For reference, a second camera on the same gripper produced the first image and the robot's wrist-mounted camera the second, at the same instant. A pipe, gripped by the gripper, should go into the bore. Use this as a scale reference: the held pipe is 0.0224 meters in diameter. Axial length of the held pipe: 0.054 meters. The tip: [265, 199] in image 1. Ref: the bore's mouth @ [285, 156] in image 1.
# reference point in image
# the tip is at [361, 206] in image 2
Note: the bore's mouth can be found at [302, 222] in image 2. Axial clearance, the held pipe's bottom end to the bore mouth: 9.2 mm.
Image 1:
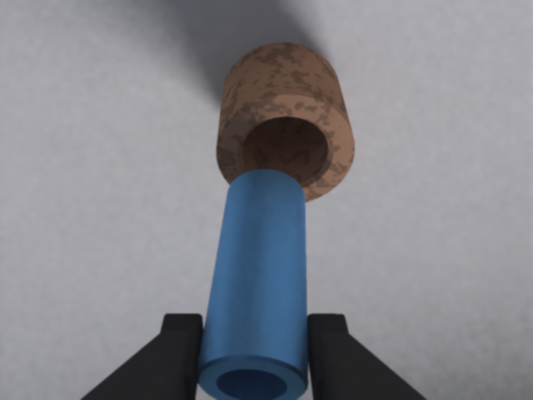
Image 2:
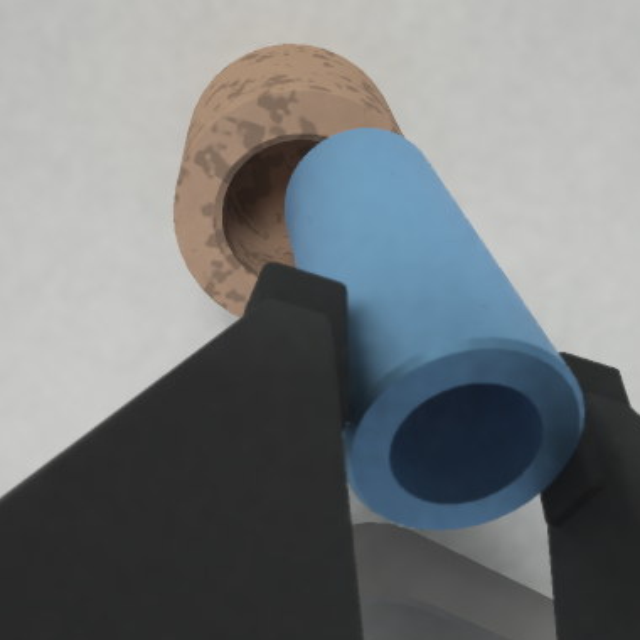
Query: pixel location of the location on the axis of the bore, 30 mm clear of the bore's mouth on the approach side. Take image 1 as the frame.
[290, 233]
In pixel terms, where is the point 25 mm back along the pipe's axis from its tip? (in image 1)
[260, 269]
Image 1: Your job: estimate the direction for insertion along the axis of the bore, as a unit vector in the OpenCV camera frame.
[0.00, -0.69, 0.73]
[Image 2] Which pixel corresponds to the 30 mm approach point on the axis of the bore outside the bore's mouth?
[314, 316]
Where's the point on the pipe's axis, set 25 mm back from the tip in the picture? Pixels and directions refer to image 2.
[398, 290]
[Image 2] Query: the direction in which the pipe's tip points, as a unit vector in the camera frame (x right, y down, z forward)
[-0.15, -0.60, 0.79]
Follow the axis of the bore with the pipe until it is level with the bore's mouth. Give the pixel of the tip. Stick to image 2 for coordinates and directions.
[355, 183]
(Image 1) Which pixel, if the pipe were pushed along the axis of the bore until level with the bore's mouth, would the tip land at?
[265, 178]
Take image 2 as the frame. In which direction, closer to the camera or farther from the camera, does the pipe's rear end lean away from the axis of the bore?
Farther
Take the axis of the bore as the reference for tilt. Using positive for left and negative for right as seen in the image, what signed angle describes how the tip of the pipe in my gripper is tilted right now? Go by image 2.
3°
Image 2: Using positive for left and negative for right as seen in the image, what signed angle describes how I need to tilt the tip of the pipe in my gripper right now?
-3°
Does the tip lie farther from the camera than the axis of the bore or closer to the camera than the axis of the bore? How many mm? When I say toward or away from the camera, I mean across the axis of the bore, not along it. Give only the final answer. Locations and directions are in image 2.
4.3 mm closer
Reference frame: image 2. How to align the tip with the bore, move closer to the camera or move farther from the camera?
Farther
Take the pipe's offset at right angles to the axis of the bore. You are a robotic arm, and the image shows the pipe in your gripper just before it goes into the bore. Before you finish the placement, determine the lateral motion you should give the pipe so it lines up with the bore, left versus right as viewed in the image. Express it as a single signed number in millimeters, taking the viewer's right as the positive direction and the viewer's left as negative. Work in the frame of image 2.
-9.3 mm
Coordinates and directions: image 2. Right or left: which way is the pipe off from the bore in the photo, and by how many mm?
Right, 9.3 mm
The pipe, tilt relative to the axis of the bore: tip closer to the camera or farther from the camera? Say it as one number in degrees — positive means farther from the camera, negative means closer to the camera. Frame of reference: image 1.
0
